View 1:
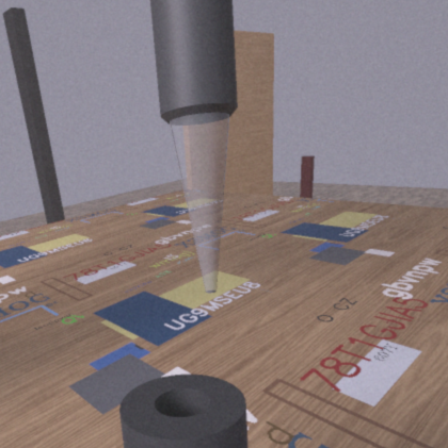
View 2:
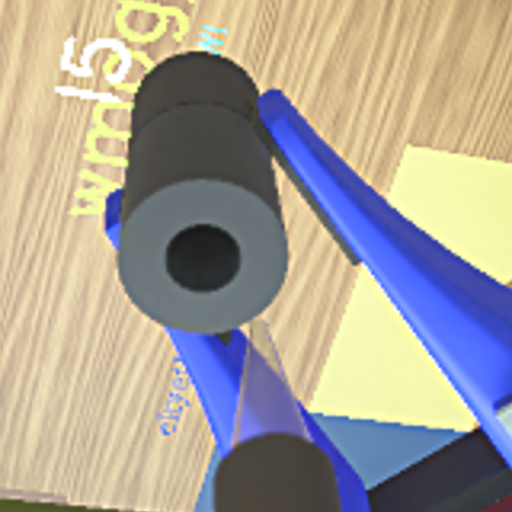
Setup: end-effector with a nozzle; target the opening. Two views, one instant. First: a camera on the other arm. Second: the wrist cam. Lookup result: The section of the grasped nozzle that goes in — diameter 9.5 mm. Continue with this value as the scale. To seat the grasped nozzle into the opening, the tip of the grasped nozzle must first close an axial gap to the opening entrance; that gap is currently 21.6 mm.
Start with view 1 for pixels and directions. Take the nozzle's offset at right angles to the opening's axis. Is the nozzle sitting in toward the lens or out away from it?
in
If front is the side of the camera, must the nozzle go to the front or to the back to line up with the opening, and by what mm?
To the back, 1.3 mm.
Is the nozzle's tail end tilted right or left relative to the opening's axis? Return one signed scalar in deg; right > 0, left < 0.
-0.5
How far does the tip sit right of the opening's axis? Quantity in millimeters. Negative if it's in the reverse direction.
6.7
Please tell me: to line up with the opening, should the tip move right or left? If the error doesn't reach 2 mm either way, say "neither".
Left
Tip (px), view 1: (211, 291)
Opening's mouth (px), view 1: (182, 402)
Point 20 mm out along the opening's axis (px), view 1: (173, 301)
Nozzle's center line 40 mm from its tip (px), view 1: (193, 36)
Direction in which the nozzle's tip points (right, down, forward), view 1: [0.10, 0.97, 0.22]
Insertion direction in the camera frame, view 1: [0.09, 0.97, 0.22]
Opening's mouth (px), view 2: (202, 258)
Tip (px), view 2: (258, 325)
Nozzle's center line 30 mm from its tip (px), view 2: (275, 489)
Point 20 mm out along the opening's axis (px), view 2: (205, 336)
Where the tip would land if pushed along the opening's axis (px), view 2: (248, 242)
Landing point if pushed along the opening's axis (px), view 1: (217, 403)
